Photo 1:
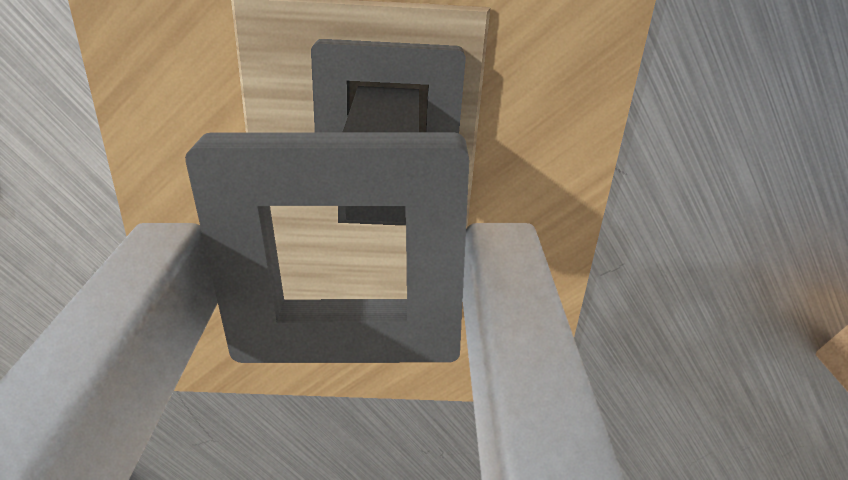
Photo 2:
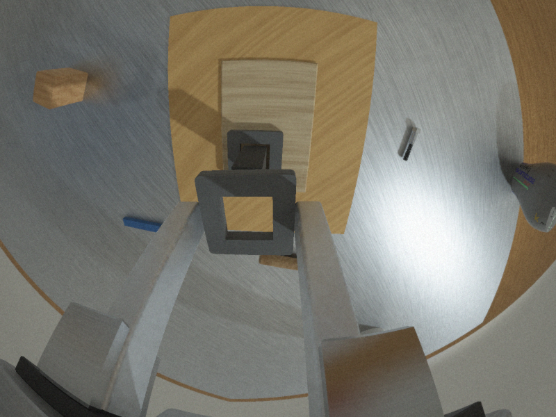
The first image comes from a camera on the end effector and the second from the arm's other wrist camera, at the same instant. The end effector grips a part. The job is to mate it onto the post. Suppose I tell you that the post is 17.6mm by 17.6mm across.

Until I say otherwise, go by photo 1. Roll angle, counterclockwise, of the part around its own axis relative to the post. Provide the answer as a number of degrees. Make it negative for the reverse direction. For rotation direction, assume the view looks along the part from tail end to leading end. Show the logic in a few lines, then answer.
Across its leading end, its midline runs from (221, 246) to (461, 246)
Matched to the post, that would run from (220, 241) to (461, 251)
So it's rolled about 3° counterclockwise
So: 3
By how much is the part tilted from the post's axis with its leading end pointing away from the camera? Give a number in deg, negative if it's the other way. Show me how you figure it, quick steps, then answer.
If it were straight, the part would be seen about 32° from end-on
It's seen about 32° from end-on
Its tail end leans 32 - 32 = 0°
So: 0
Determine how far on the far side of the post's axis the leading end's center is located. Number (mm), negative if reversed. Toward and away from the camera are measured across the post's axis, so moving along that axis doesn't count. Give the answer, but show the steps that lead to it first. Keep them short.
Photo 1: leading end at (341, 246), post at (376, 193)
Photo 2: leading end at (248, 211), post at (246, 183)
Let g be the gap along the axis, d the offset away from photo 1's camera, and s the offset to the right in photo 1
s ≈ -4.7 mm
In photo 1 it looks 10.1 mm out along the axis: 0.44 g + 0.9 d + 0.04 s = 10.1
In photo 2 it looks 12.5 mm out along the axis: 0.43 g - 0.9 d + 0.12 s = 12.5
Solving: g = 26.8 mm, d = -1.7 mm
So: -1.7
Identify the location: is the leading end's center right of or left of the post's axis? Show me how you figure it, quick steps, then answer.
Leading end at (341, 246), post at (376, 193)
Gap along the axis ≈ 26.8 mm
Pushed straight on, it lands at (356, 182)
Its miss has a component of 22.0 px left
Scale that way ≈ 4.63 px/mm
Offset = 22.0 / 4.63 = 4.8 mm
So: left
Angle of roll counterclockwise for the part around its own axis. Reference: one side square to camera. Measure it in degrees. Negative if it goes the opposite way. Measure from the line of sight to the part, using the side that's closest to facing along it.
14
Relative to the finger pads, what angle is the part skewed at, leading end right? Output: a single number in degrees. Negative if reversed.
0
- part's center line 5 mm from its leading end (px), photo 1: (338, 262)
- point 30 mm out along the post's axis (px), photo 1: (365, 269)
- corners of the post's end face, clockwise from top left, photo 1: (344, 163), (408, 166), (406, 222), (345, 219)
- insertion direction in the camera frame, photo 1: [0.00, -0.51, 0.86]
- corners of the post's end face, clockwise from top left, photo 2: (234, 171), (258, 172), (258, 194), (235, 193)
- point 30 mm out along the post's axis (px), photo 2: (238, 210)
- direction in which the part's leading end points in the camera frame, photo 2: [0.00, -0.51, 0.86]
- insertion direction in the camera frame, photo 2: [0.00, -0.51, 0.86]
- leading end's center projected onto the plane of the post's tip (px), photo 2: (254, 187)
